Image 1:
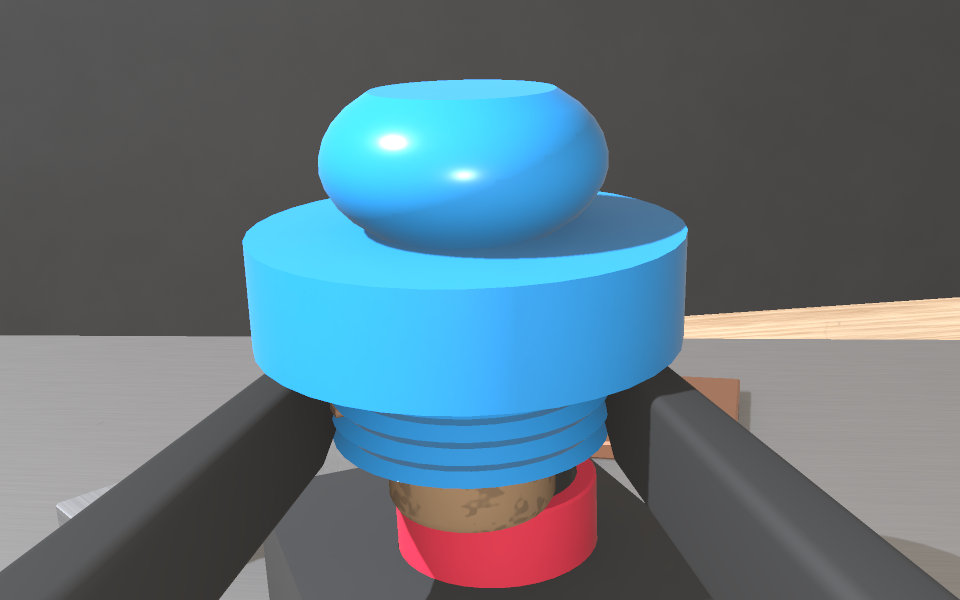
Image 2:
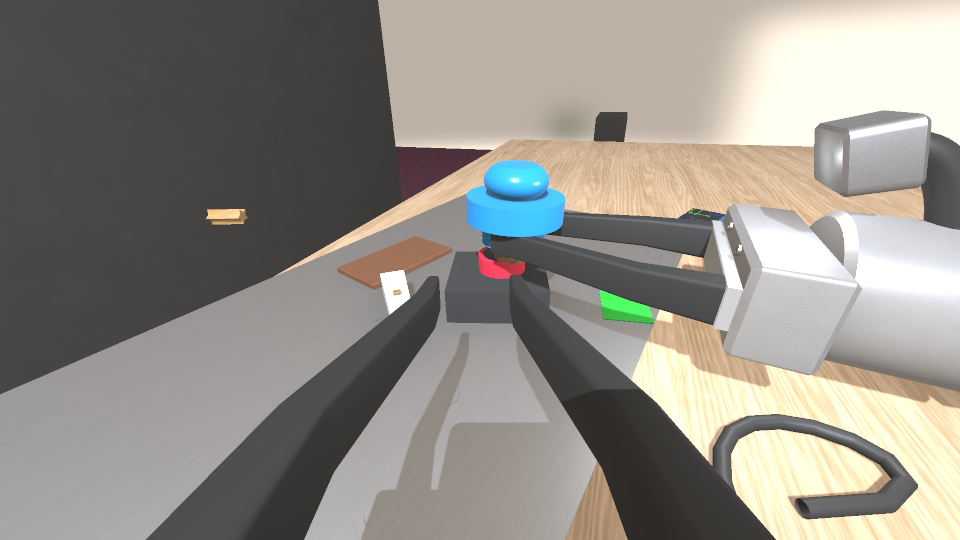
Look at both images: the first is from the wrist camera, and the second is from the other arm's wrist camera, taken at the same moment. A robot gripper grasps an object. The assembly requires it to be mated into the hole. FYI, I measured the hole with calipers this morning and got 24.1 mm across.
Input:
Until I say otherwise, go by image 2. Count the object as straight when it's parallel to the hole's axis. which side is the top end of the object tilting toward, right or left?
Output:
right
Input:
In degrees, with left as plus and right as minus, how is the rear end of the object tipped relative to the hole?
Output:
-2°
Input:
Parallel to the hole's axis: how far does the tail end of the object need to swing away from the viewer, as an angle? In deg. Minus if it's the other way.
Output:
0
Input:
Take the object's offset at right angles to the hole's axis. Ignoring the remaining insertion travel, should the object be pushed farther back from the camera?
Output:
Yes.
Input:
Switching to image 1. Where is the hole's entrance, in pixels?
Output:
[494, 470]
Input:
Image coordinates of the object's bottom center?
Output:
[472, 492]
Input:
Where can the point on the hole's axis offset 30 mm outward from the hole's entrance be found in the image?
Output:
[486, 279]
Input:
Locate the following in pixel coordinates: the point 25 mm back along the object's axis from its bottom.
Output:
[468, 328]
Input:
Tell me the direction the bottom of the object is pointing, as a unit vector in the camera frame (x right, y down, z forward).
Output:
[0.02, 0.95, 0.30]
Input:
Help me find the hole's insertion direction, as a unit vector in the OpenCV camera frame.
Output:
[0.04, 0.96, 0.27]
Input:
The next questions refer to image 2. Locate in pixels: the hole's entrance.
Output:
[501, 252]
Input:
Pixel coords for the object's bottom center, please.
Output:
[511, 256]
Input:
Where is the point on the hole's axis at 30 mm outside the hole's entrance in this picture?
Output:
[501, 208]
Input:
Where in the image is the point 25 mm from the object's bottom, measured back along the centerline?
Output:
[514, 218]
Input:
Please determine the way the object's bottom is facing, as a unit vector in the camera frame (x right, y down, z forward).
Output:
[-0.01, 0.89, 0.45]
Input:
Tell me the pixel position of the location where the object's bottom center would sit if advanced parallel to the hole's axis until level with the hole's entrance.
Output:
[511, 256]
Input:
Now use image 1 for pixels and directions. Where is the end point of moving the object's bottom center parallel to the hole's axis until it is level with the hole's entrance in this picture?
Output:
[472, 496]
